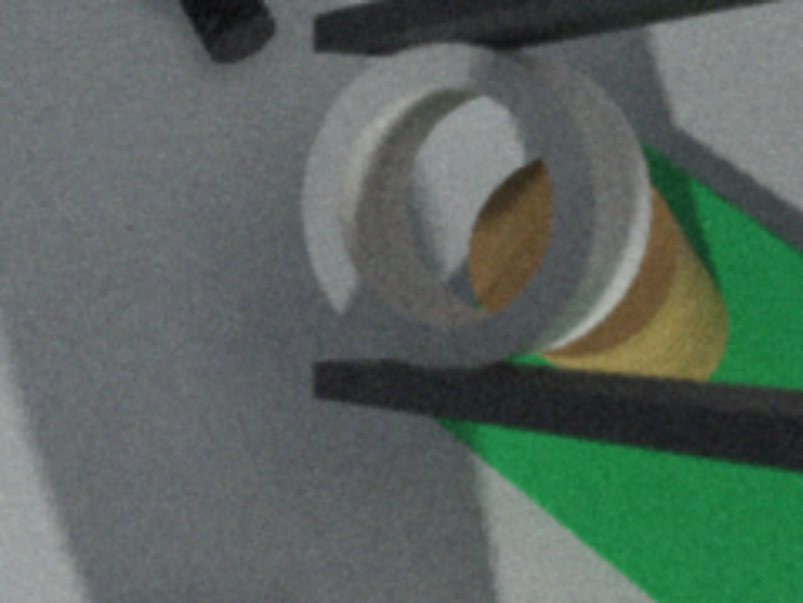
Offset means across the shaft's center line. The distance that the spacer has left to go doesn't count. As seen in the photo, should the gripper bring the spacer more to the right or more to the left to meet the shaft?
It should bring it more to the right.
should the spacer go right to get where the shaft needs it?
yes
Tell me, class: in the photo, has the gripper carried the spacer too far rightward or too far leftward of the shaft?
It has carried it too far leftward.
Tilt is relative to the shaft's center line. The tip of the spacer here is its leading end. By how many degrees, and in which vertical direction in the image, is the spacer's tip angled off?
11° up
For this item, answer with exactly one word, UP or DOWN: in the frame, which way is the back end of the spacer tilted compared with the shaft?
DOWN
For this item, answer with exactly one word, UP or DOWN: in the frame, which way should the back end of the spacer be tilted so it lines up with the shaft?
UP
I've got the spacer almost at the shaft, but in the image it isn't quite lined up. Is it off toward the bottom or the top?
top
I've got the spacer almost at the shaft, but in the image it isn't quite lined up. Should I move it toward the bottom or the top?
bottom
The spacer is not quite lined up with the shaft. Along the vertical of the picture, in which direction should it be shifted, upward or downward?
Downward
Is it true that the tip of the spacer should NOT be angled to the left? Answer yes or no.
no
